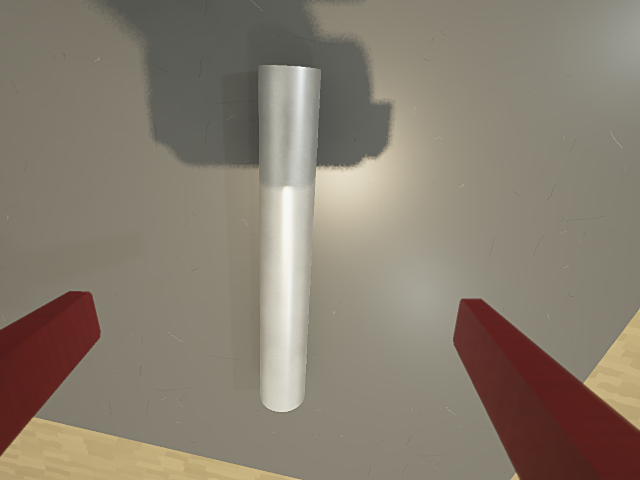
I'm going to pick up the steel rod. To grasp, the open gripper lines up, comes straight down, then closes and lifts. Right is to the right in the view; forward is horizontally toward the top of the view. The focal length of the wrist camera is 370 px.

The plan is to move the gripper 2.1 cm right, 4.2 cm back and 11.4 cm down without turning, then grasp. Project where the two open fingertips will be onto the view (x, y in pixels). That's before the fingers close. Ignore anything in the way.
(259, 268) and (415, 271)

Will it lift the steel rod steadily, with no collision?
No.
